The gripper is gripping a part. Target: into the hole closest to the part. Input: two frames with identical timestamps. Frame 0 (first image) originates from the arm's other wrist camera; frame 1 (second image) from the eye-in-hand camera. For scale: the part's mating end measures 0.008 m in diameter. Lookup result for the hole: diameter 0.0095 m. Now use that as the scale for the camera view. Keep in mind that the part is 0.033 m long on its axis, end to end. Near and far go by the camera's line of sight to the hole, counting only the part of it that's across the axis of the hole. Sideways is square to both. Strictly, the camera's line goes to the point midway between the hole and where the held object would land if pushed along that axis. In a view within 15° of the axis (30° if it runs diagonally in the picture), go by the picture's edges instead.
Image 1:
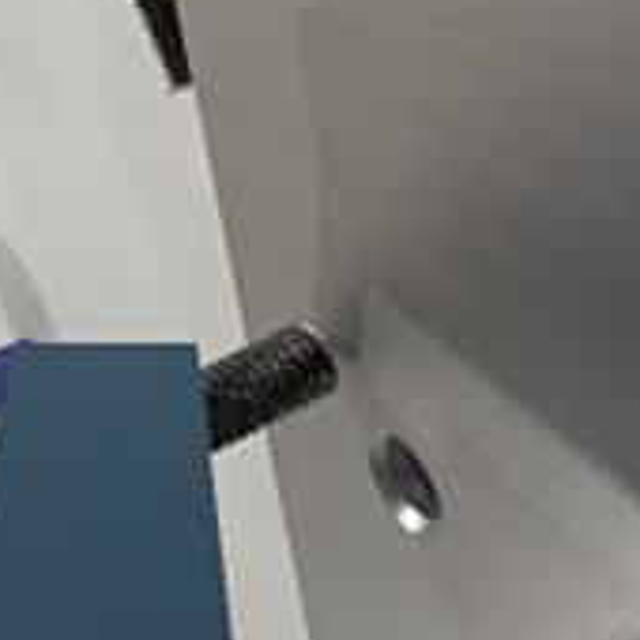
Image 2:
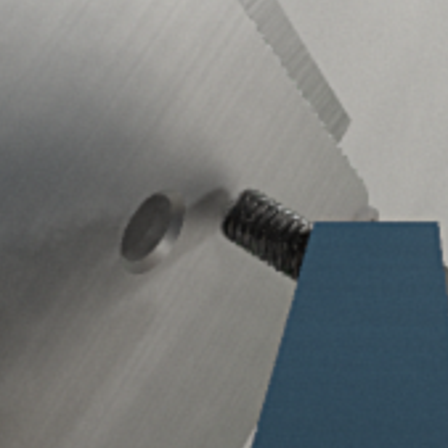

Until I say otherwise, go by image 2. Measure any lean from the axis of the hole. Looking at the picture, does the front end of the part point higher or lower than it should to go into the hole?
higher

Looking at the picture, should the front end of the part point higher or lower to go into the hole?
lower

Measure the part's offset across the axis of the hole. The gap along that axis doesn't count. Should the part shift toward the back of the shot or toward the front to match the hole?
Toward the front

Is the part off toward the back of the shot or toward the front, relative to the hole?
Toward the back

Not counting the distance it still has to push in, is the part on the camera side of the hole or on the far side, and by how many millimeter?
On the far side, 12.7 mm.

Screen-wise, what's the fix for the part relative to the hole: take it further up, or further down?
Take it further down on the screen.

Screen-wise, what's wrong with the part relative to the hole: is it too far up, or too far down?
It's too far up on the screen.

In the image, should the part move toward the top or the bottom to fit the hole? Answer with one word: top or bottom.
bottom
